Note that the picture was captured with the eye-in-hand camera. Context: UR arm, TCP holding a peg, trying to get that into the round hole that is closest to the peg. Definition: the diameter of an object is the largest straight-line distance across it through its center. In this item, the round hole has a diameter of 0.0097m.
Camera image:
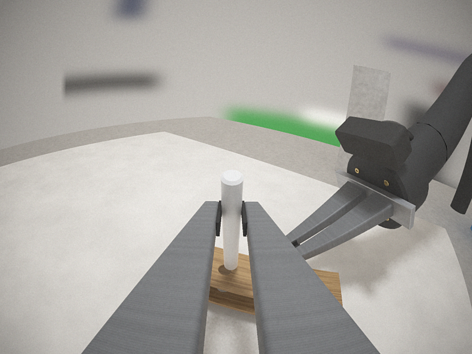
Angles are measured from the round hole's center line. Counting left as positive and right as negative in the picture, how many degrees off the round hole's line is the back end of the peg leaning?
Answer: 3°

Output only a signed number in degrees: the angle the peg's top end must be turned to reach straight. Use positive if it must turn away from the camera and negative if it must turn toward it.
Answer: 19

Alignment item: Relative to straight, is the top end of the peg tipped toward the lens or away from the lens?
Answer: The top end is tipped 19° toward the lens.

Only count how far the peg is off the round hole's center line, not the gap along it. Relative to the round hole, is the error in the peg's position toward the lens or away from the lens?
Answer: Away from the lens

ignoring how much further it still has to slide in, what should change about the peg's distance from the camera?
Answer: make it closer

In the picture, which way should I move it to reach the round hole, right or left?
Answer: left

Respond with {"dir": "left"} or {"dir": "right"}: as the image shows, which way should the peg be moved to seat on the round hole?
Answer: {"dir": "left"}

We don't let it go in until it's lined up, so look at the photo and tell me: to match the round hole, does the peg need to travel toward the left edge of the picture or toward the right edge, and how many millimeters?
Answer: Toward the left edge, 3.5 mm
